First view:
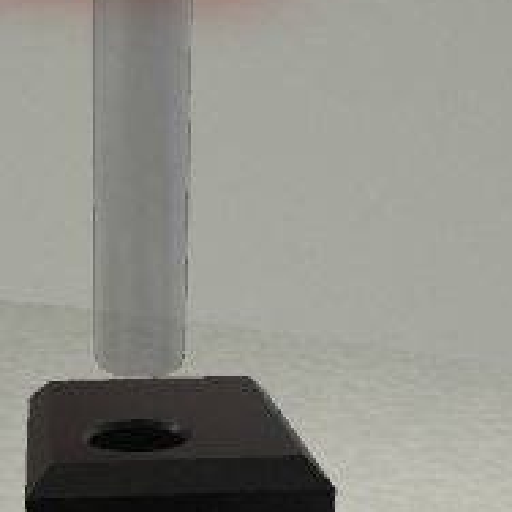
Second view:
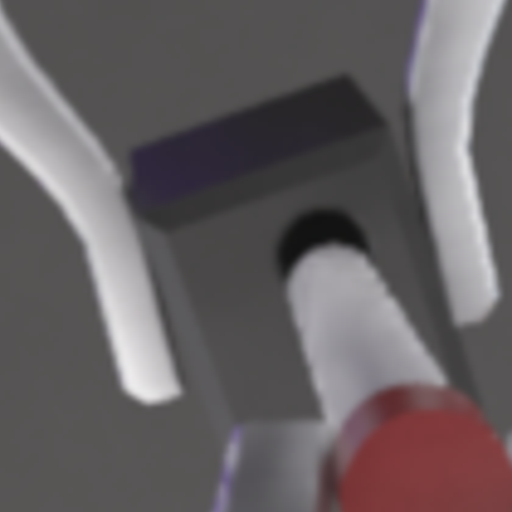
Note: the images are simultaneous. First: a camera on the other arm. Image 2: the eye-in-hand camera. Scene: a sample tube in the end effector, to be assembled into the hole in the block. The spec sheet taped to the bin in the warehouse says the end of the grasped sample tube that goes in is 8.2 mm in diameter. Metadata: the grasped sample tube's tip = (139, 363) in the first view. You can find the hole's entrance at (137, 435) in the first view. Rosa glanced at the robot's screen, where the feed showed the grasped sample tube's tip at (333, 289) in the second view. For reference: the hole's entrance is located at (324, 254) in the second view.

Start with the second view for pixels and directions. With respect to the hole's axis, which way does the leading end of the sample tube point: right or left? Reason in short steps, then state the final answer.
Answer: Leading end at (333, 289)
50 mm back along its center line: (378, 387)
If it were straight, that would be at (407, 461)
The difference has a component of 28.2 px left
At about 14.18 px/mm, that's 28.2 / 14.18 = 2.0 mm
Its back end leans asin(2.0 / 50) = 2° that way, so its leading end points right
Answer: Right
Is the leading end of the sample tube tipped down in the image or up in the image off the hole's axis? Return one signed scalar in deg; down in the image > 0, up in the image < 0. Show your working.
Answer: Leading end at (333, 289)
50 mm back along its center line: (378, 387)
If it were straight, that would be at (407, 461)
The difference has a component of 73.9 px up in the image
At about 13.59 px/mm, that's 73.9 / 13.59 = 5.4 mm
Its back end leans asin(5.4 / 50) = 6° that way, so its leading end points down in the image
Answer: +6
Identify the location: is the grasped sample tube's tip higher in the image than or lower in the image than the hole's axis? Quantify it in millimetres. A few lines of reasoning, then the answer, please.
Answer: Leading end at (333, 289), hole at (324, 254)
Gap along the axis ≈ 6.1 mm
Pushed straight in, it lands at (326, 274)
Its miss has a component of 19.2 px down in the image
Scale that way ≈ 10.12 px/mm
Offset = 19.2 / 10.12 = 1.9 mm
Answer: Lower, 1.9 mm
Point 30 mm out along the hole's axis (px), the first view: (133, 95)
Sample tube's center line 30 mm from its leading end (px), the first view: (142, 24)
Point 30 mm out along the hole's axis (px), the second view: (361, 337)
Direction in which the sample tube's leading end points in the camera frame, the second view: [-0.11, -0.26, 0.96]
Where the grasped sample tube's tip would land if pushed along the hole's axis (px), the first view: (140, 429)
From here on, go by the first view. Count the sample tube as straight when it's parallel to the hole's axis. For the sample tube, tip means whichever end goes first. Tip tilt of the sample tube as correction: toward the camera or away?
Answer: As correction, the tip should be tilted 7° toward the camera.
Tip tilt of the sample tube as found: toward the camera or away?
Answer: As found, the tip is tilted 7° away from the camera.
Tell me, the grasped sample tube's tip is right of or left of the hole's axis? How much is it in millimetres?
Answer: Right, 0.3 mm
